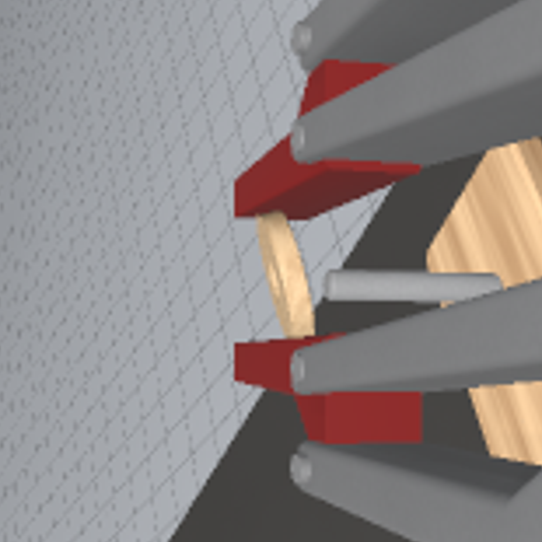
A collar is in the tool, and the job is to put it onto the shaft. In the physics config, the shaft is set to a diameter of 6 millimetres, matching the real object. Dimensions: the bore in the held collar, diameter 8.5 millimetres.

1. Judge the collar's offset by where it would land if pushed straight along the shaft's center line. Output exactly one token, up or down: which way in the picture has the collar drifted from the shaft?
up
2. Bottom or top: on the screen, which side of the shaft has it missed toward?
top
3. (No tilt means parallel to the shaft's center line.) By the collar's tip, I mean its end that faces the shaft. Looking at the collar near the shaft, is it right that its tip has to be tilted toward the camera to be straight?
No
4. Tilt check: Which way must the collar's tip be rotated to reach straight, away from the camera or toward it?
The tip must be rotated 12° away from the camera.
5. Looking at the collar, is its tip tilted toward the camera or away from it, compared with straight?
toward
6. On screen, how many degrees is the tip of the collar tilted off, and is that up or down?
16°, up
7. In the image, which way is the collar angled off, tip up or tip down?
Tip up
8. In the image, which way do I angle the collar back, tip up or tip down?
Tip down
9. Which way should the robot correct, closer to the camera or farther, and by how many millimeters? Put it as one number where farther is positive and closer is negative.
+4.3 mm
